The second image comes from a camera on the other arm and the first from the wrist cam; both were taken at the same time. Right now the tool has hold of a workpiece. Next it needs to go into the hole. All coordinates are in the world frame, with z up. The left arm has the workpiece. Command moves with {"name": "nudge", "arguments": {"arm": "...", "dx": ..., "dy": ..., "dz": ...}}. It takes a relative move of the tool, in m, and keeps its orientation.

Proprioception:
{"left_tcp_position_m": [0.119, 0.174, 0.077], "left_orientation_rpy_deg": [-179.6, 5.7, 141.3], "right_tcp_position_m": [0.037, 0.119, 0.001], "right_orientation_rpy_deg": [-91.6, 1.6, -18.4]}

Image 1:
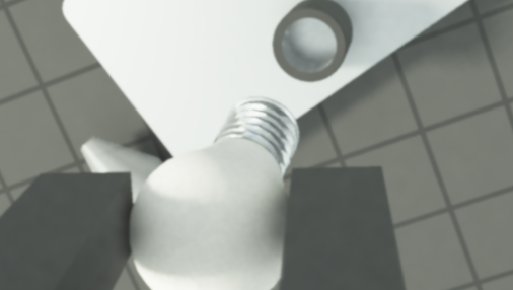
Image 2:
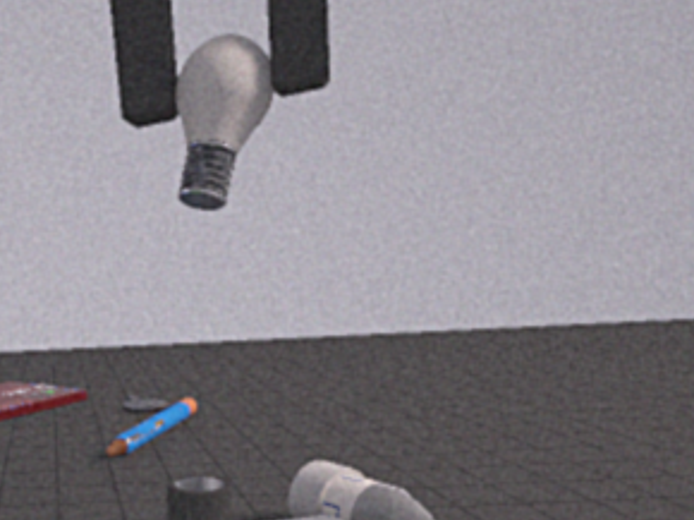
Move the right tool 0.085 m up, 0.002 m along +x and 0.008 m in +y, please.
{"name": "nudge", "arguments": {"arm": "right", "dx": 0.002, "dy": 0.008, "dz": 0.085}}
